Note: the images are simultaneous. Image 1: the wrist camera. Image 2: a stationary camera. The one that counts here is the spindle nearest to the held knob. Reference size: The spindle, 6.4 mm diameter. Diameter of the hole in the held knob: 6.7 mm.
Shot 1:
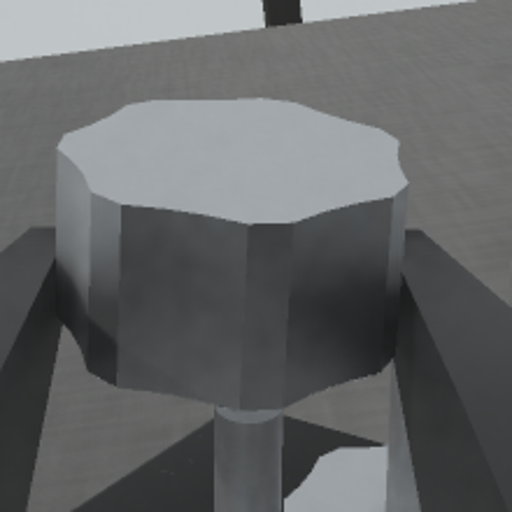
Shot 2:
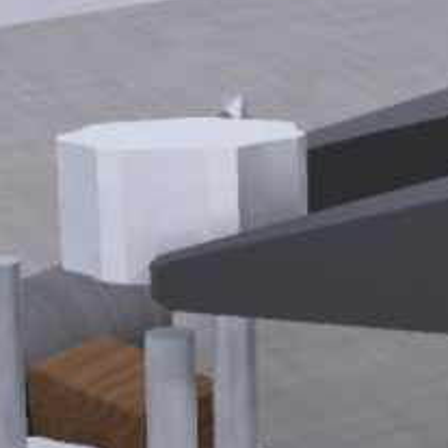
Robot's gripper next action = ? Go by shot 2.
Shift the held knob 2.3 mm left and 1.3 mm away from the camera. Then push it straight on.
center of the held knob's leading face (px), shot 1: (228, 319)
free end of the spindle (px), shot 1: (248, 404)
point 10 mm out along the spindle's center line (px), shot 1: (249, 305)
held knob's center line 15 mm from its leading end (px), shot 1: (235, 162)
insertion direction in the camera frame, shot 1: [-0.01, 0.98, 0.22]
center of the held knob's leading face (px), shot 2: (186, 260)
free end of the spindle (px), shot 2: (169, 333)
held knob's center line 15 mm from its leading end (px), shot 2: (182, 141)
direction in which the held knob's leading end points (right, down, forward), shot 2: [0.02, 0.98, 0.20]
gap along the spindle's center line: 9.6 mm
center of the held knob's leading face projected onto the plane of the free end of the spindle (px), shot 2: (188, 335)
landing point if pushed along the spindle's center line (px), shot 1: (227, 414)
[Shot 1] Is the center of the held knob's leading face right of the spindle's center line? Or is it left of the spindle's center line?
left
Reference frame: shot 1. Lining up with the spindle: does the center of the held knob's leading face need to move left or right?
right
